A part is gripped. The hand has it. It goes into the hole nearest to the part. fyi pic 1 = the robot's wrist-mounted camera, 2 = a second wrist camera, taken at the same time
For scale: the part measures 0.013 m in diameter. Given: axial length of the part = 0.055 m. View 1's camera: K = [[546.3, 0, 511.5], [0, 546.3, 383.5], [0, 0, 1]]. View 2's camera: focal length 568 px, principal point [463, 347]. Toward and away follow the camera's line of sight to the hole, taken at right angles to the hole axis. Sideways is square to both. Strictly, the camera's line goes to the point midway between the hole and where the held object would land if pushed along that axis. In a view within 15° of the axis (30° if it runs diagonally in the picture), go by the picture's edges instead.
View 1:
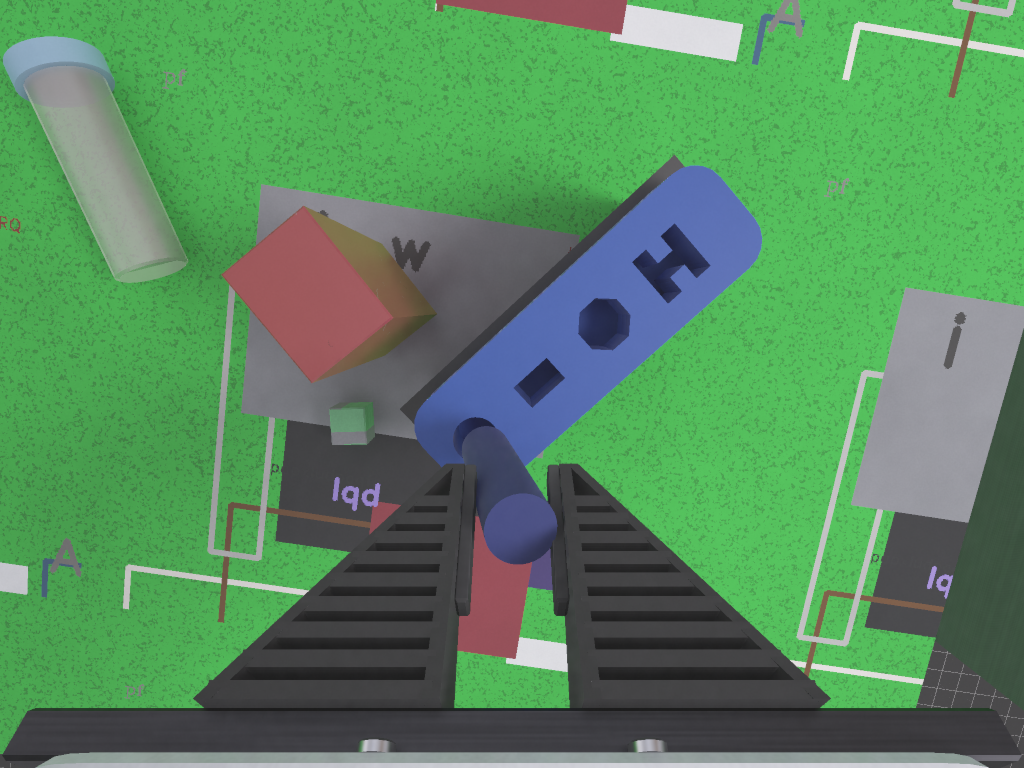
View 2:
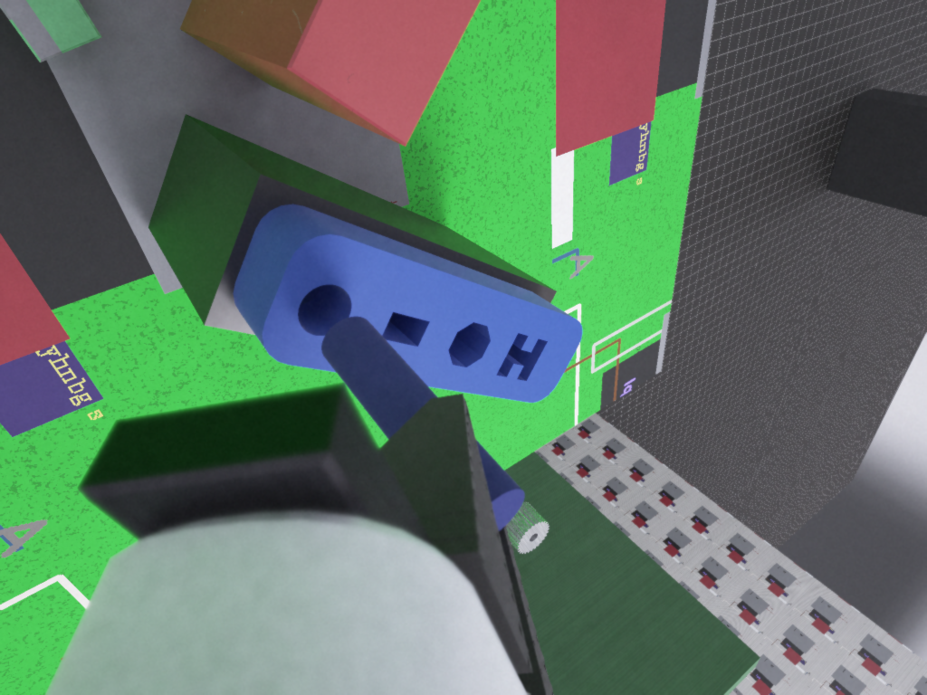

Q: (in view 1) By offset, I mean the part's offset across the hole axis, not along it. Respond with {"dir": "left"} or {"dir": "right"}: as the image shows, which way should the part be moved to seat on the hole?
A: {"dir": "left"}

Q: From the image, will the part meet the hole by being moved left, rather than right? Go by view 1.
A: Yes

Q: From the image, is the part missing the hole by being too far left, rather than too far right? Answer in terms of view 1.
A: No

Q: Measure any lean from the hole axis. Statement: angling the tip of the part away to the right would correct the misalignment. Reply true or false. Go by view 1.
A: true

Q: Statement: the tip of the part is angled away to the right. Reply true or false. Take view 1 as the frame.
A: false
